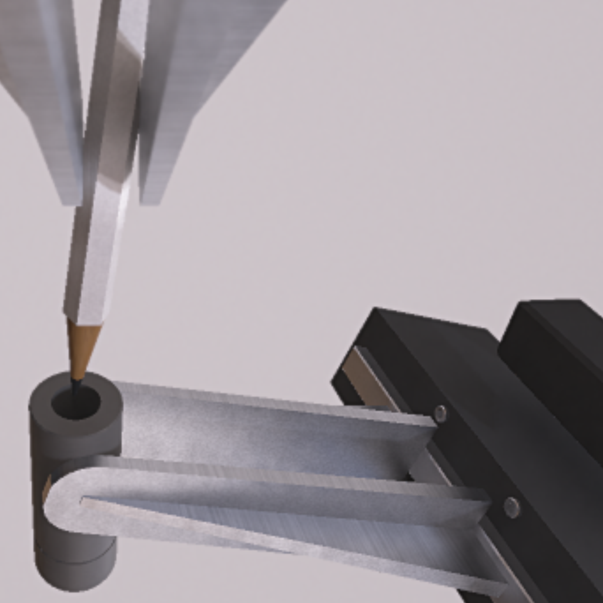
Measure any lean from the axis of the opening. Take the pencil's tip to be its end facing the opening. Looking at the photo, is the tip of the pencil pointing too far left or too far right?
It's pointing too far left.

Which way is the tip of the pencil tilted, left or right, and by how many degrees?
Left, 6.1 degrees

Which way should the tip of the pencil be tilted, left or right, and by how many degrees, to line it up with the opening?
Right, 6.1 degrees
